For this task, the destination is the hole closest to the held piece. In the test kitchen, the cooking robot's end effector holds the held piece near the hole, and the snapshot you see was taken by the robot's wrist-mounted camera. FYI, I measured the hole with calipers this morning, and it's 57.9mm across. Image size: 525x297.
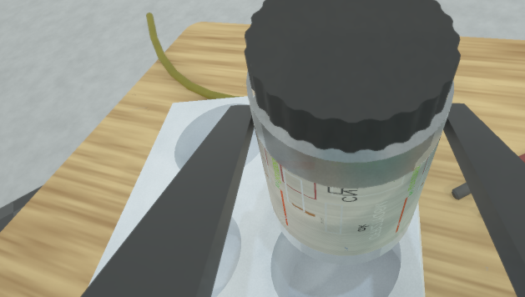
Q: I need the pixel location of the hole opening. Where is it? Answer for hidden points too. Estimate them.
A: (334, 255)
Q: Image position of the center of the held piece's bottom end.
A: (342, 195)
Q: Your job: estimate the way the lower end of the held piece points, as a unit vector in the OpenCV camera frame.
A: [0.02, 0.63, 0.78]
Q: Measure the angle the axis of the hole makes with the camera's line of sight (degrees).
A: 28.6
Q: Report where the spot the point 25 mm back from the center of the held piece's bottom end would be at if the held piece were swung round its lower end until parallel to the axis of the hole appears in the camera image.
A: (330, 156)
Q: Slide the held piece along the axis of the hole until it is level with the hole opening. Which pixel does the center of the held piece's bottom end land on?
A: (355, 237)
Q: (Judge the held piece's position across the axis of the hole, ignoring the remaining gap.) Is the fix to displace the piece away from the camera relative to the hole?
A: No
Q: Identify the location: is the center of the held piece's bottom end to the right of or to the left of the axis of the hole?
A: Right
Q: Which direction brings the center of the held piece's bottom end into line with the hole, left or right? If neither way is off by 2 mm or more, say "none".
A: Left
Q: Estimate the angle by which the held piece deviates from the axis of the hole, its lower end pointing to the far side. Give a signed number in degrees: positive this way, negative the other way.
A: 10.2
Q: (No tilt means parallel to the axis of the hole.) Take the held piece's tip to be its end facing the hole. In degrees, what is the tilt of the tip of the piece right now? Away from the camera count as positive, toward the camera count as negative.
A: +10.2°
